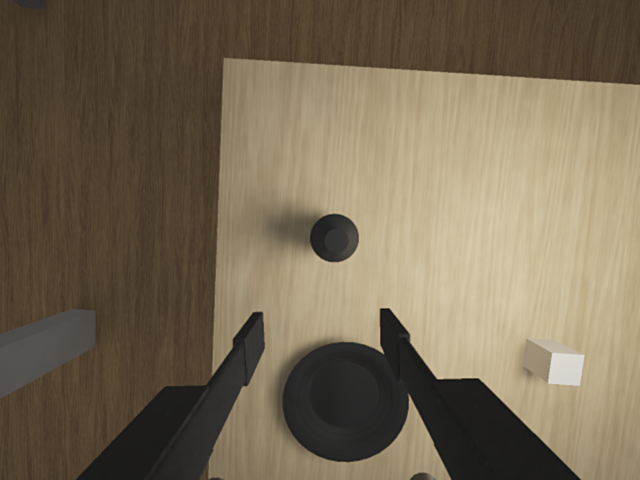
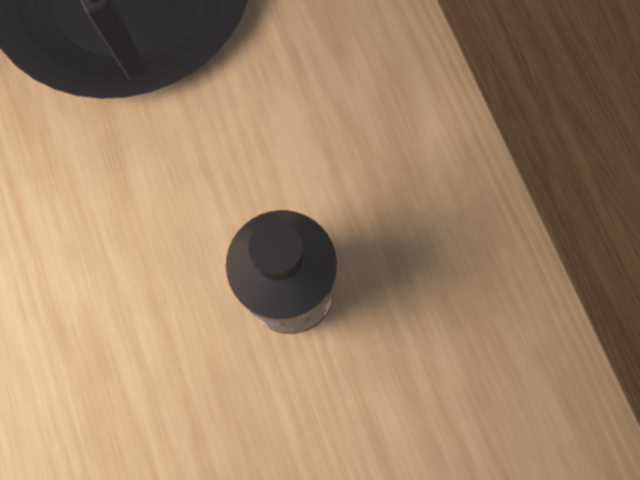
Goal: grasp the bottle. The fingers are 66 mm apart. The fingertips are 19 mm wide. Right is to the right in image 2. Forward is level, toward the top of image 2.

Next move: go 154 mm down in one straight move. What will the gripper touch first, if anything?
Nothing
